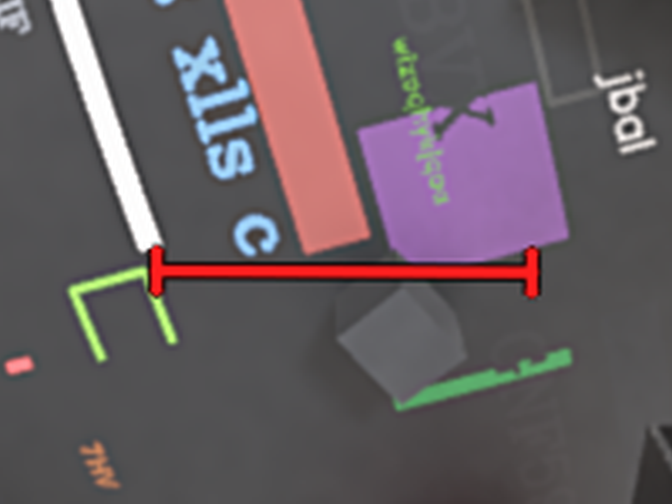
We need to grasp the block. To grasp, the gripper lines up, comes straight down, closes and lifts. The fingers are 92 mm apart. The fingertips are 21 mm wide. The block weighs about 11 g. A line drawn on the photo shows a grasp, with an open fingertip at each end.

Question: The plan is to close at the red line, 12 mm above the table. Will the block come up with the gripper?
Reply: No.
